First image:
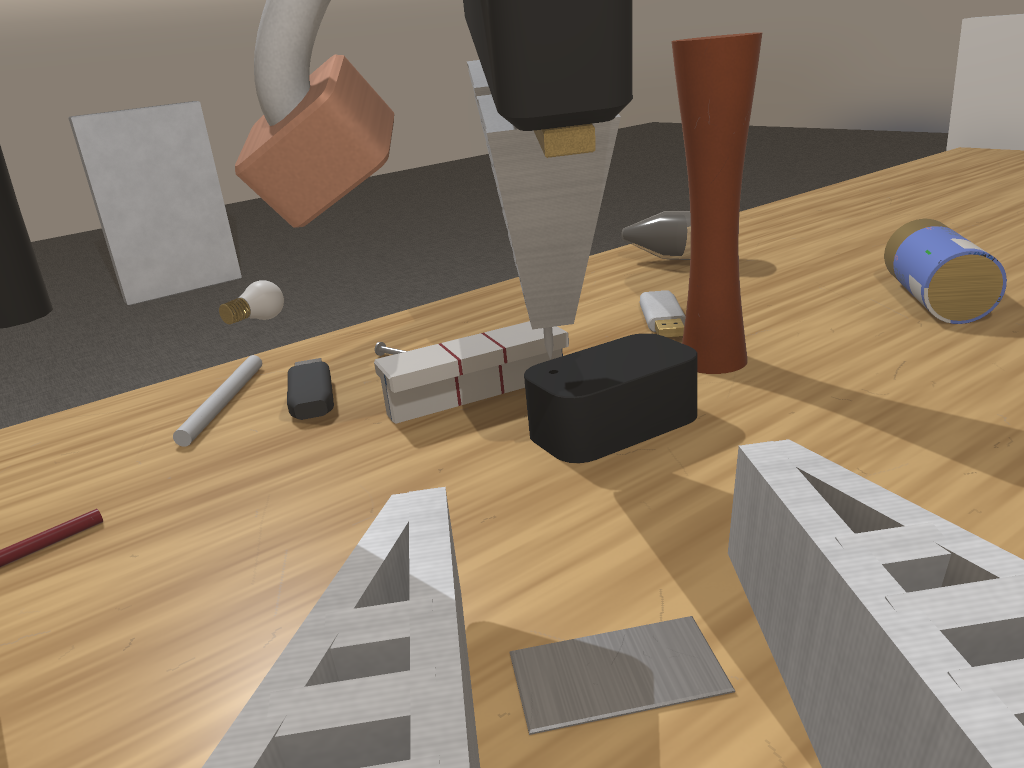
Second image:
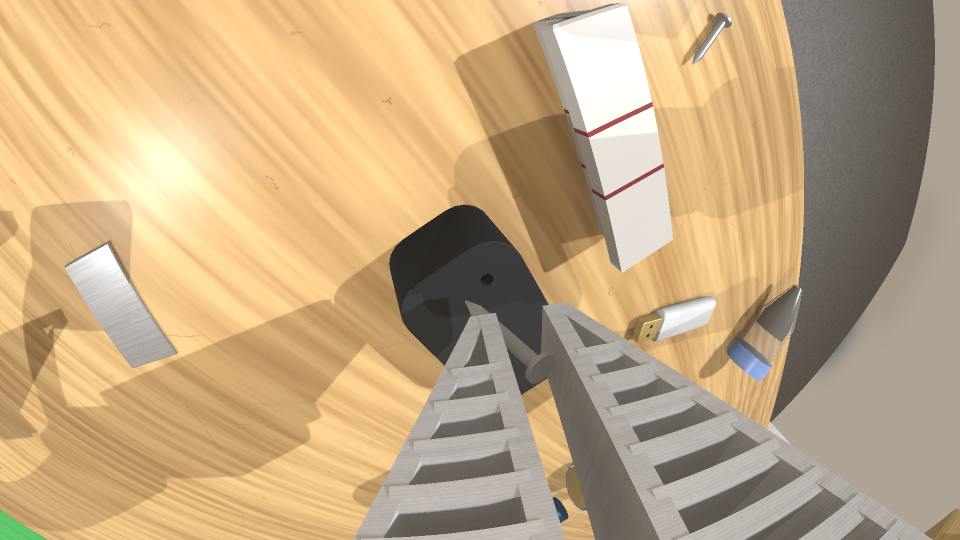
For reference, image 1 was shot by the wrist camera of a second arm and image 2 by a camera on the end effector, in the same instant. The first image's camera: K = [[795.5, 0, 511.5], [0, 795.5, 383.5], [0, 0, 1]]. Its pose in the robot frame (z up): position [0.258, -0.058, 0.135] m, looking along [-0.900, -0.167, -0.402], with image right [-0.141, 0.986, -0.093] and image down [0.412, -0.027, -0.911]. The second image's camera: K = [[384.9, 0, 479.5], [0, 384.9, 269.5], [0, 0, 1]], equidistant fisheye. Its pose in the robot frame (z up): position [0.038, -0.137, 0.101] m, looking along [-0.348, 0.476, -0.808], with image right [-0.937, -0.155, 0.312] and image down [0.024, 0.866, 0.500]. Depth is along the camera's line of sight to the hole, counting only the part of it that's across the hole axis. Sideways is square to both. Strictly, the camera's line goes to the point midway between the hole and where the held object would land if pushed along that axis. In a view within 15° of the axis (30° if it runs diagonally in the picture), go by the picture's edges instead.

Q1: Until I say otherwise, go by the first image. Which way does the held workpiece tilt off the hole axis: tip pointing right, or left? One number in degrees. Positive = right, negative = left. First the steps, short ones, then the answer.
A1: Tip at (550, 358)
10 mm back along its center line: (547, 329)
If it were straight, that would be at (548, 331)
The difference has a component of 0.4 px left
At about 2.99 px/mm, that's 0.4 / 2.99 = 0.1 mm
Its tail end leans asin(0.1 / 10) = 1° that way, so its tip points right
So: +1
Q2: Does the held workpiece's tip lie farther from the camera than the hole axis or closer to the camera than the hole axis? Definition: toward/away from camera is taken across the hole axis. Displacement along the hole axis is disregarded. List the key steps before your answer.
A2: The first image: tip at (550, 358), hole at (553, 371)
The second image: tip at (465, 301), hole at (486, 279)
Let g be the gap along the axis, d the offset away from the first image's camera, and s the offset to the right in the first image
s ≈ -0.7 mm
In the first image it looks 4.5 mm out along the axis: 0.92 g + 0.39 d = 4.5
In the second image it looks -6.7 mm across the axis (right is positive): 0.87 d - 0.49 s = -6.7
Solving: g = 8.3 mm, d = -8.1 mm
So: Closer
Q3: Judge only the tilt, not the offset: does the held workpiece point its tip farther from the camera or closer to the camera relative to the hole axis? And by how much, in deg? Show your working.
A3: Tip at (550, 358)
10 mm back along its center line: (547, 329)
If it were straight, that would be at (548, 331)
The difference has a component of 2.9 px farther from the camera
At about 1.03 px/mm, that's 2.9 / 1.03 = 2.8 mm
Its tail end leans asin(2.8 / 10) = 16° that way, so its tip points closer to the camera
So: 16° closer
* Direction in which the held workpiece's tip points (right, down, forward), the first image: [0.10, 0.99, 0.13]
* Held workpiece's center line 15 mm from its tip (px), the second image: (506, 337)
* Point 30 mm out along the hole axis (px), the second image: (537, 360)
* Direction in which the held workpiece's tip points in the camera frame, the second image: [-0.57, -0.43, 0.70]
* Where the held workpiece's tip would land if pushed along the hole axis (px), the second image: (456, 281)
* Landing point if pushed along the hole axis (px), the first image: (552, 381)
